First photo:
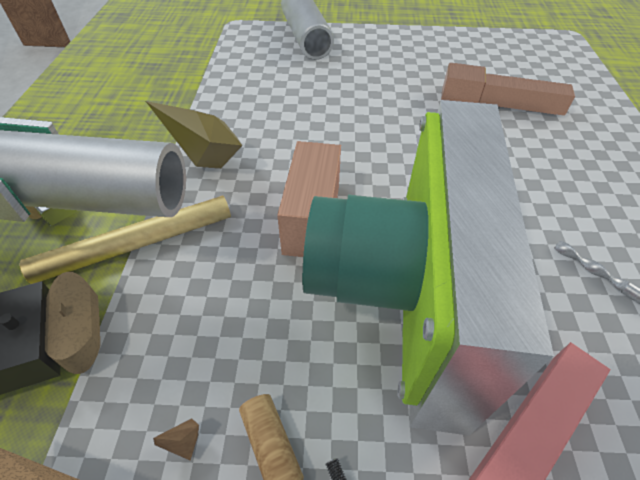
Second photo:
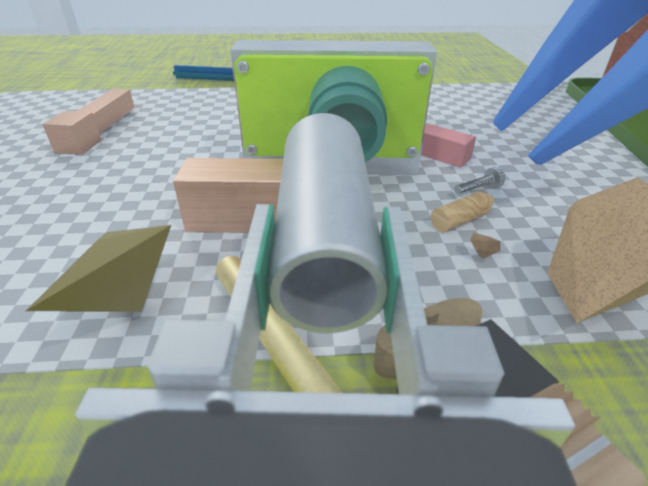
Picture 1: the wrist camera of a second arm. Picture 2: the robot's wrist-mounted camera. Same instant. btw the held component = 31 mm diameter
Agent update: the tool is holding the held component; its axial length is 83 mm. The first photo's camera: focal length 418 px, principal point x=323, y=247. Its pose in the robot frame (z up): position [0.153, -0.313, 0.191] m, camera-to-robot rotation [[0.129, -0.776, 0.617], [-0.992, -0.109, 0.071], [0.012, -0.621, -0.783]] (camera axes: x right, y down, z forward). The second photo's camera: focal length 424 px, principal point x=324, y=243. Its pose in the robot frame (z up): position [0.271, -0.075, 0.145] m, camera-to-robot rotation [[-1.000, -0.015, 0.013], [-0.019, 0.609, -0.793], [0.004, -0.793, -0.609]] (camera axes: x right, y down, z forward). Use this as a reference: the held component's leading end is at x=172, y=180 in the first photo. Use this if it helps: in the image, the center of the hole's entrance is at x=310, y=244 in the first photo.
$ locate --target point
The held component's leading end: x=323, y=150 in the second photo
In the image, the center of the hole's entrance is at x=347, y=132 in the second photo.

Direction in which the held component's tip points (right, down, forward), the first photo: [1.00, 0.08, -0.05]
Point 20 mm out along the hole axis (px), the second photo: x=348, y=148
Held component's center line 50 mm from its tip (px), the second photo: x=325, y=220
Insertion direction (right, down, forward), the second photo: [0.02, -0.61, 0.79]
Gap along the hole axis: 60 mm
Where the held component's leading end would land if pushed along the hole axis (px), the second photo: x=325, y=100
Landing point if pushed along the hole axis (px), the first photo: x=313, y=195

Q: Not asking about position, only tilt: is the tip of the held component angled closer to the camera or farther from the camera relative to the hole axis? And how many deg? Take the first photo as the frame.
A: Farther, 1°

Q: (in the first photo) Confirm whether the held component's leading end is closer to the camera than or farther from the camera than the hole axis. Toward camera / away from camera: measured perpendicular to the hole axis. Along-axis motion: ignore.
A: Closer

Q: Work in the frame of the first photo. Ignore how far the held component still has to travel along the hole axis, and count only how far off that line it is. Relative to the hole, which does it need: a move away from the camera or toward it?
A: away

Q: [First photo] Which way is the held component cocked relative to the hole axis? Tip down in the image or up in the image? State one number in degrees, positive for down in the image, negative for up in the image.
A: -1

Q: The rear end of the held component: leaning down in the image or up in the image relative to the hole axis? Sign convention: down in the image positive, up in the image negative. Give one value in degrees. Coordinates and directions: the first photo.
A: 1

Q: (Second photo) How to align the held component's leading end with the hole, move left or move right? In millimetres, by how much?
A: Right, 11 mm

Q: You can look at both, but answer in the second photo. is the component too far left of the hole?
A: yes
